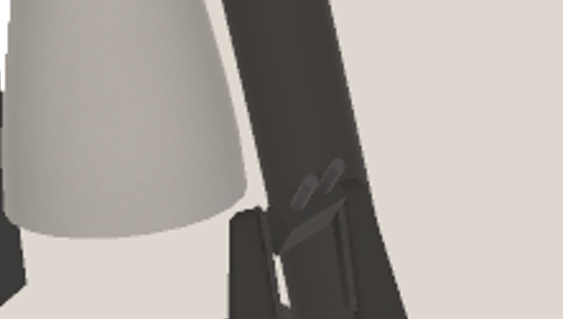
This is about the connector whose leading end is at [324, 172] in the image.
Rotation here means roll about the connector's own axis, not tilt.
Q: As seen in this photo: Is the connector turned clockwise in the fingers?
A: no
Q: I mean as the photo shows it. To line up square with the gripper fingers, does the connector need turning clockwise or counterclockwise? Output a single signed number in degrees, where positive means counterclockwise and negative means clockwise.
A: -15
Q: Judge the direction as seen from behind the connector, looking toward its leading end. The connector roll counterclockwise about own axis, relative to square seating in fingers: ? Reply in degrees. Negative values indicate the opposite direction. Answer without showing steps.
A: -15
